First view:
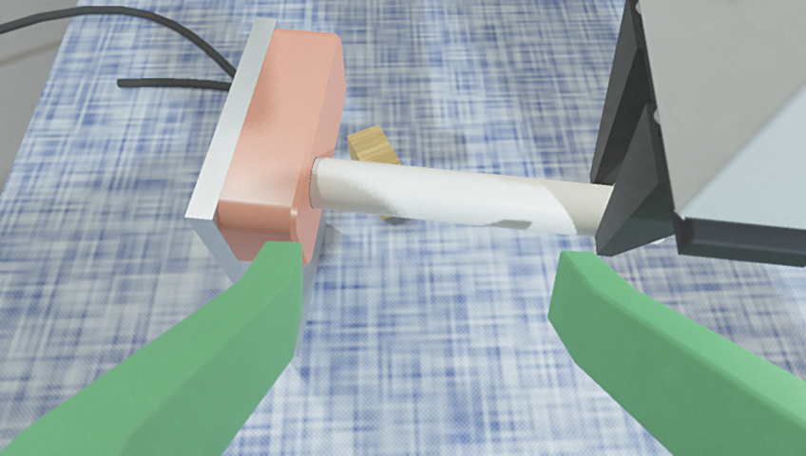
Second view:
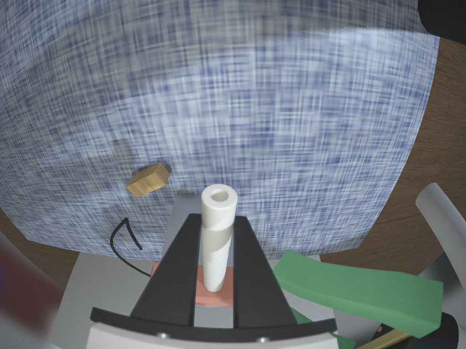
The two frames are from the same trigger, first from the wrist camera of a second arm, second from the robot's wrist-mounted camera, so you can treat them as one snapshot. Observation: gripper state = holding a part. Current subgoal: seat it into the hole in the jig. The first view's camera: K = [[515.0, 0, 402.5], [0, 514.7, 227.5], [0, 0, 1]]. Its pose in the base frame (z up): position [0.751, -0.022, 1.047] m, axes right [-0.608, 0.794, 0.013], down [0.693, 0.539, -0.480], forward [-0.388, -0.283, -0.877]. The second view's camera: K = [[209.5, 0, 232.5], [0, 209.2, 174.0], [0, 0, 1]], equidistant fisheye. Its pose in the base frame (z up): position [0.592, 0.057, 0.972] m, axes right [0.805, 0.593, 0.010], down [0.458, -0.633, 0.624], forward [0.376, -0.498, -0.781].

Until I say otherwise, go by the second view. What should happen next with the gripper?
It's lined up and straight, so guide it straight in.
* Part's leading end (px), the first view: (316, 182)
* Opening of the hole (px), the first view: (315, 182)
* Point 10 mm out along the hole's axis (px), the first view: (344, 185)
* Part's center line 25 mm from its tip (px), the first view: (388, 189)
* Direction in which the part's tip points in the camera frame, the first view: [-0.99, -0.10, 0.05]
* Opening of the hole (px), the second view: (213, 283)
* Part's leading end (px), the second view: (213, 283)
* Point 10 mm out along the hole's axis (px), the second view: (213, 279)
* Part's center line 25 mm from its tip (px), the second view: (214, 272)
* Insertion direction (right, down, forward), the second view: [-0.08, 0.78, 0.62]
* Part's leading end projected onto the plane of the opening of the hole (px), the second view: (213, 283)
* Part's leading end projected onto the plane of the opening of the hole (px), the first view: (315, 182)
